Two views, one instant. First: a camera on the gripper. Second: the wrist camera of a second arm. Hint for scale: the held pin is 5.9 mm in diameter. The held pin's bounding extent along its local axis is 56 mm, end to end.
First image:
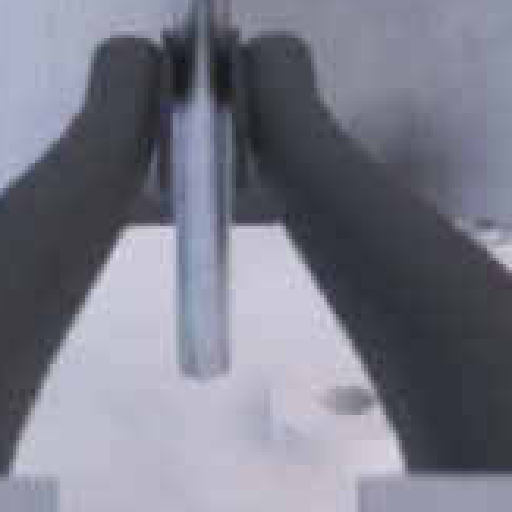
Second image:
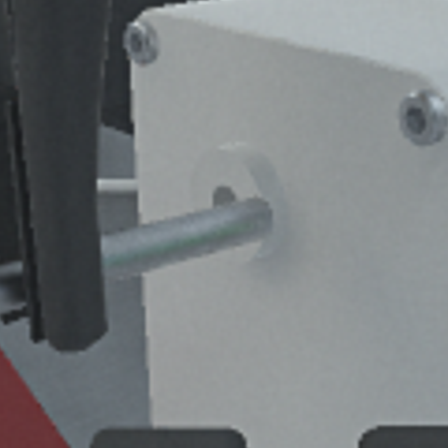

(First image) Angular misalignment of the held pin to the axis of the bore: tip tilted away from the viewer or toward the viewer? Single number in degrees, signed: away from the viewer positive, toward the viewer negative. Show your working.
If it were straight, the held pin would be seen about 60° from end-on
It's seen about 58° from end-on
Its tail end leans 60 - 58 = 2° toward the viewer, so its tip points away from the viewer
So: 2

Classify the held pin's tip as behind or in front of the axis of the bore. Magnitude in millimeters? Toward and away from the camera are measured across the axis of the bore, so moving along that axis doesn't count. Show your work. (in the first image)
The first image: tip at (203, 369), bore at (347, 400)
The second image: tip at (262, 217), bore at (226, 206)
Let g be the gap along the axis, d the offset away from the first image's camera, and s the offset to the right in the first image
s ≈ -16.0 mm
In the first image it looks 2.7 mm out along the axis: 0.86 g + 0.51 d + 0.03 s = 2.7
In the second image it looks 2.8 mm across the axis (down is positive): 0.89 d - 0.46 s = 2.8
Solving: g = 6.7 mm, d = -5.1 mm
So: In front, 5.1 mm

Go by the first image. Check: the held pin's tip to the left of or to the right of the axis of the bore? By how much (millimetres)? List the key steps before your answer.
Tip at (203, 369), bore at (347, 400)
Gap along the axis ≈ 6.6 mm
Pushed straight in, it lands at (204, 420)
Its miss has a component of 143.0 px to the left
Scale that way ≈ 8.94 px/mm
Offset = 143.0 / 8.94 = 16.0 mm
So: Left, 16.0 mm

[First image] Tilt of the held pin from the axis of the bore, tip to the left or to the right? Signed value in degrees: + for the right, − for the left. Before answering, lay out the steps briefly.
Tip at (203, 369)
30 mm back along its center line: (201, 117)
If it were straight, that would be at (200, 113)
The difference has a component of 2.1 px to the right
At about 9.75 px/mm, that's 2.1 / 9.75 = 0.2 mm
Its tail end leans asin(0.2 / 30) = 0° that way
So: 0
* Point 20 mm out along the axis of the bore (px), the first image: (351, 240)
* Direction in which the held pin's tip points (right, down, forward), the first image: [0.03, 0.91, 0.41]
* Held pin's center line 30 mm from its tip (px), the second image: (69, 268)
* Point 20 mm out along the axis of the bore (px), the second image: (112, 240)
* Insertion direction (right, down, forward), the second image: [0.75, -0.24, 0.62]
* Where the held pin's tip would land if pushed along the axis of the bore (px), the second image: (298, 205)

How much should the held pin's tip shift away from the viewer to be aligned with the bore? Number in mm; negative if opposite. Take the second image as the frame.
16.5

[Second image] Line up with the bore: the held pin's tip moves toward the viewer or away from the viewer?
Away
